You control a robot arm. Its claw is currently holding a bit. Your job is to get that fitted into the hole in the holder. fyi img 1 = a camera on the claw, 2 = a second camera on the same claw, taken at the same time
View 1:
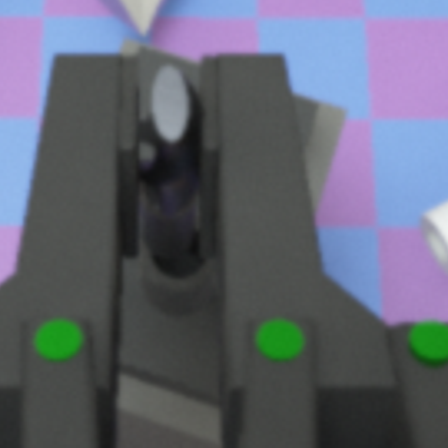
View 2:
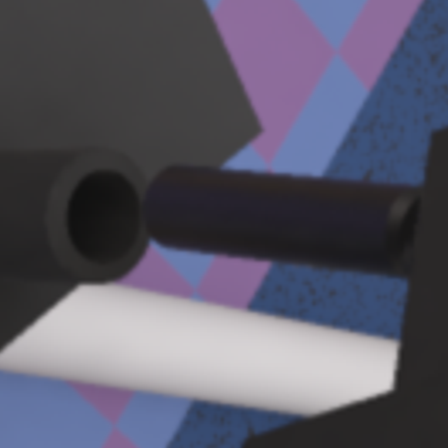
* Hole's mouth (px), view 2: (104, 216)

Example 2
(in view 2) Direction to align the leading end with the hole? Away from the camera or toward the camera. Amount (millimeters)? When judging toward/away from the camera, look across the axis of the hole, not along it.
2 mm away
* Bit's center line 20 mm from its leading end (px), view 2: (306, 220)
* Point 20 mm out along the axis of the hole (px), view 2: (236, 218)
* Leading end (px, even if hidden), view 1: (167, 233)

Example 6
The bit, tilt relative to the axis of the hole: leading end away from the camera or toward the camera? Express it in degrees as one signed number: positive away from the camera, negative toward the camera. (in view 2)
2.4

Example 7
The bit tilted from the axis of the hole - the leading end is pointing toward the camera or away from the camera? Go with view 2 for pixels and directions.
Away
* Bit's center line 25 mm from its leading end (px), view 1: (168, 202)
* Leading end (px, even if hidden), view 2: (171, 206)
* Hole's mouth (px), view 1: (178, 250)

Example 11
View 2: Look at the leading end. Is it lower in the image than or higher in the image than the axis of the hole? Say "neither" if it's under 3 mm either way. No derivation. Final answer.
neither
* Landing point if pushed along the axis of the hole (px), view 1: (167, 250)
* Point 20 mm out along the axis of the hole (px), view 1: (179, 220)
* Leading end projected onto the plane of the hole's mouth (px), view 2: (92, 205)
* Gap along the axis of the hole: 12 mm

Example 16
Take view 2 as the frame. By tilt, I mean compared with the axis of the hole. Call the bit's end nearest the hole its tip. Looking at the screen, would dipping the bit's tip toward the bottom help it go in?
Yes

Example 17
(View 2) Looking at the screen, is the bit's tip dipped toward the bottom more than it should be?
No
